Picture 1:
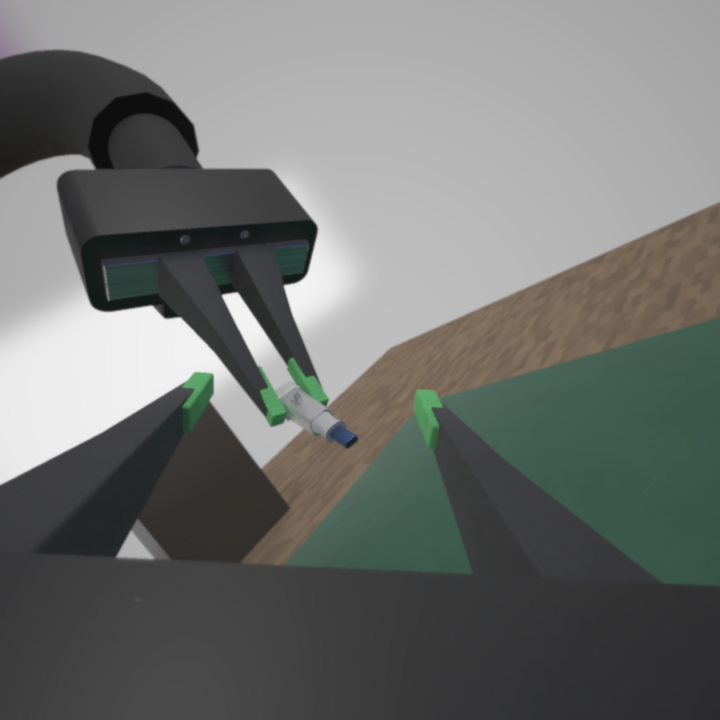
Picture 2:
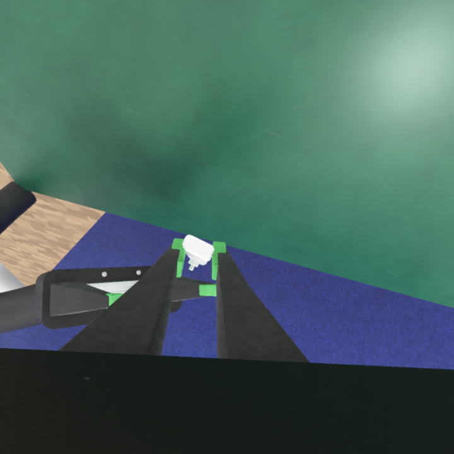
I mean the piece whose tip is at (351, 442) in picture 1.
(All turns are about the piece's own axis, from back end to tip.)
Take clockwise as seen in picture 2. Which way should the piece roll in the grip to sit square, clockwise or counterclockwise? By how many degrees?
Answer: Counterclockwise, 22.1 degrees

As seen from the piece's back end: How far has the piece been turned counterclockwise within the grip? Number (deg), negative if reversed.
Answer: -22.1

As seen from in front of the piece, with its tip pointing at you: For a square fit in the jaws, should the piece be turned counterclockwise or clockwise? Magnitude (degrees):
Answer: Clockwise, 22.1 degrees
